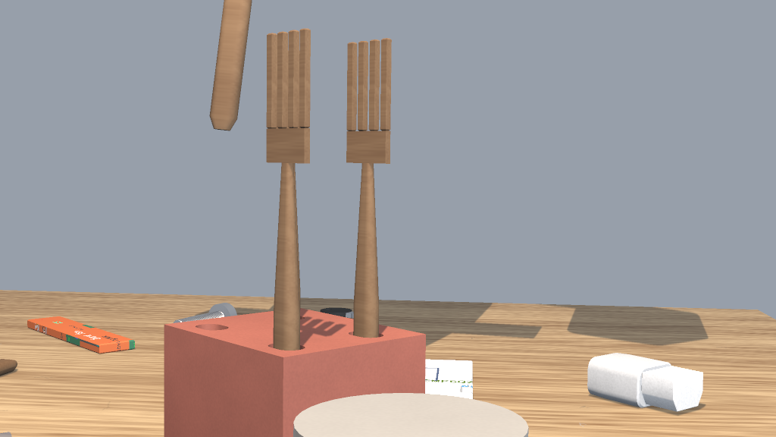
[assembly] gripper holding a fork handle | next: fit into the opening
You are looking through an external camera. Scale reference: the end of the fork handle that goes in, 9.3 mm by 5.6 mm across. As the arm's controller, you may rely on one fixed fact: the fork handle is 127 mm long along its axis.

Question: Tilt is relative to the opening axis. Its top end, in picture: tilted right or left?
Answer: right
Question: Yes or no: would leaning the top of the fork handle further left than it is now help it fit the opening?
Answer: yes
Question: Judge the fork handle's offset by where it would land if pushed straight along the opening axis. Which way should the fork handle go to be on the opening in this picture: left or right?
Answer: left
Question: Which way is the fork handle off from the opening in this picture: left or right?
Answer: right
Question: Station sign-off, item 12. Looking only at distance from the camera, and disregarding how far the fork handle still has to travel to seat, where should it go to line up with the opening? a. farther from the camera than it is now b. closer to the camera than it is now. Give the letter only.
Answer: b
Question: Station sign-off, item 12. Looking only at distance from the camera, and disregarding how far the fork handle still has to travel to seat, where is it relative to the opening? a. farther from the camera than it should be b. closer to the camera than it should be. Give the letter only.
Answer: a
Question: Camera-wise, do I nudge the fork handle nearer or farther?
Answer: nearer
